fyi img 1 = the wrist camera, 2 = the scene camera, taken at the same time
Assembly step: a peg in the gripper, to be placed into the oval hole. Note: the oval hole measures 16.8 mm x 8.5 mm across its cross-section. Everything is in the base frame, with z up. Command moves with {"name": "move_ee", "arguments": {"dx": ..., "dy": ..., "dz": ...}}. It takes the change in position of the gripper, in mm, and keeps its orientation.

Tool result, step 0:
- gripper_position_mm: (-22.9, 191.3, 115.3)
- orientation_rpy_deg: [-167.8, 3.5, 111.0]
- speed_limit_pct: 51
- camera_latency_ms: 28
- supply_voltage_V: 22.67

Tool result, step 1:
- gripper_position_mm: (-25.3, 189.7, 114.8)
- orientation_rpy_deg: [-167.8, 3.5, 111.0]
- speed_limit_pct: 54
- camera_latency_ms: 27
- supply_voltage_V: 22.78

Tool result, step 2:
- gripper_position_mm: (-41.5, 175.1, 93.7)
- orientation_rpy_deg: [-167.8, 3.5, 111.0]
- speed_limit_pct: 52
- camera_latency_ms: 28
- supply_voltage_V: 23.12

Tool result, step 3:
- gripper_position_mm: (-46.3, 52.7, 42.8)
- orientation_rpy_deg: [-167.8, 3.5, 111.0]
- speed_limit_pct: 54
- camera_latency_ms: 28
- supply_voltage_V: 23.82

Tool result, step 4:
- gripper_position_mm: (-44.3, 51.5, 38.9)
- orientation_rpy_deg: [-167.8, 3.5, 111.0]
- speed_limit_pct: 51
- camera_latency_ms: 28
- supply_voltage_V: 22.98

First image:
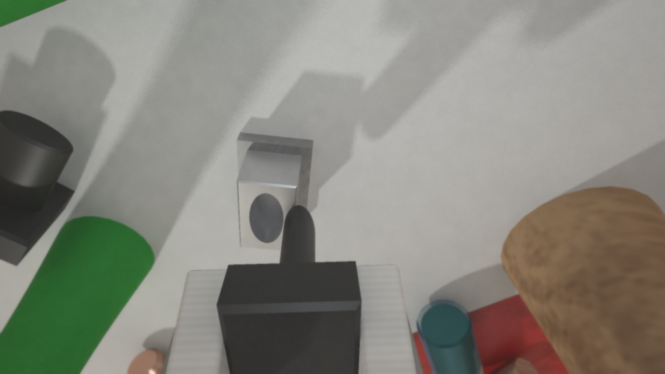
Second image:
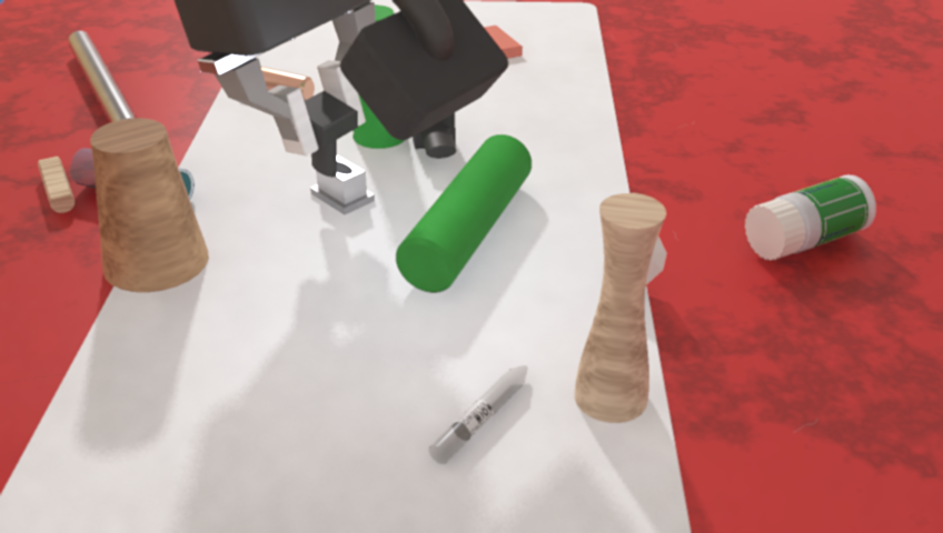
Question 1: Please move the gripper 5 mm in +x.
{"name": "move_ee", "arguments": {"dx": 5.0, "dy": 0.0, "dz": 0.0}}
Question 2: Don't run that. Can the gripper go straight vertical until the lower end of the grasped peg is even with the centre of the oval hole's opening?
{"name": "move_ee", "arguments": {"dx": 0.0, "dy": 0.0, "dz": -1.4}}
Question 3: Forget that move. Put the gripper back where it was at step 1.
{"name": "move_ee", "arguments": {"dx": 19.0, "dy": 138.2, "dz": 75.9}}
